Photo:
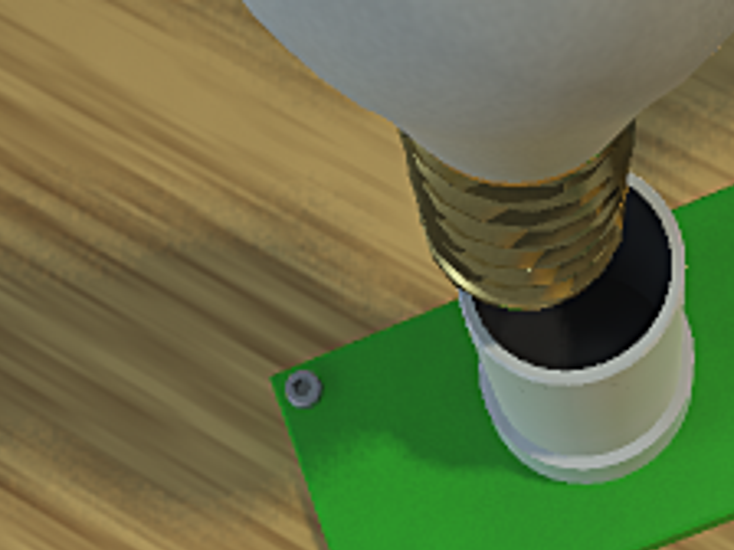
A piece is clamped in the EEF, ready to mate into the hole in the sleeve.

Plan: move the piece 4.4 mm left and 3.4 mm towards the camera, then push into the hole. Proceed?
No. That move goes the wrong way. Tilt the piece's back end 6.1 deg left, pivoting on its leading end. Move the piece 4.4 mm right and 3.4 mm towards the camera. Then push it straight in.
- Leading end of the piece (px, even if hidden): (523, 214)
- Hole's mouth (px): (569, 270)
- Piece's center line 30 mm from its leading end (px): (512, 21)
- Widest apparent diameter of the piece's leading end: 187 px
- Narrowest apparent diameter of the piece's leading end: 183 px
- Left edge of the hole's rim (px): (471, 295)
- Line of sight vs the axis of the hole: 29.7 deg
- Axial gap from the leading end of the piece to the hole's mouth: 8.8 mm
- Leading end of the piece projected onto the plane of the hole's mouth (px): (532, 254)
